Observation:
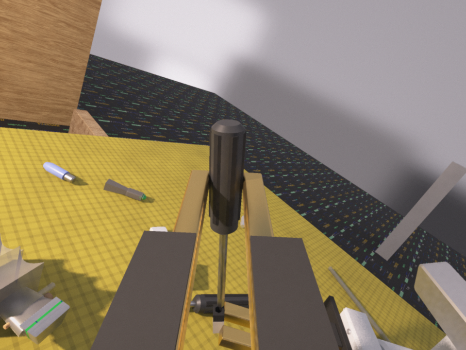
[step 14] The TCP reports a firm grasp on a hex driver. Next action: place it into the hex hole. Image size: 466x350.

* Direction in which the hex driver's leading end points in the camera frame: [-0.04, 0.89, 0.45]
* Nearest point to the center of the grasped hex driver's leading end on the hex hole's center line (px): (218, 307)
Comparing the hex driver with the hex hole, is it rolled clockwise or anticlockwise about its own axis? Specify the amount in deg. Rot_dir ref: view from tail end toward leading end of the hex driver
Unclear from this view: somewhere between 1° clockwise and 34° anticlockwise. A closer look or another angle would help.
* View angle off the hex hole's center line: 36°
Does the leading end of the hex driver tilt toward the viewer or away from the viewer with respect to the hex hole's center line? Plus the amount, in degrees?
0°
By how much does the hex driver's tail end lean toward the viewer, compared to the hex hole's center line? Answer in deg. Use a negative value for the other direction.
0
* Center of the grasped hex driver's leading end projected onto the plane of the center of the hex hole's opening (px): (220, 306)
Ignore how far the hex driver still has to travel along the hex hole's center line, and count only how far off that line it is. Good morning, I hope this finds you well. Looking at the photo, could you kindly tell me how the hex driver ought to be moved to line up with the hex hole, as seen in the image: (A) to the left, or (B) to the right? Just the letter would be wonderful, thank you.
A
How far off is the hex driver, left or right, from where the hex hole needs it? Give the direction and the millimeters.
1.4 mm right
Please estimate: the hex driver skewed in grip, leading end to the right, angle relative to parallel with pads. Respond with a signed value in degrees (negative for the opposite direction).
0
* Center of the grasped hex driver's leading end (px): (220, 304)
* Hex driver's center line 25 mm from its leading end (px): (221, 283)
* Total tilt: 0°
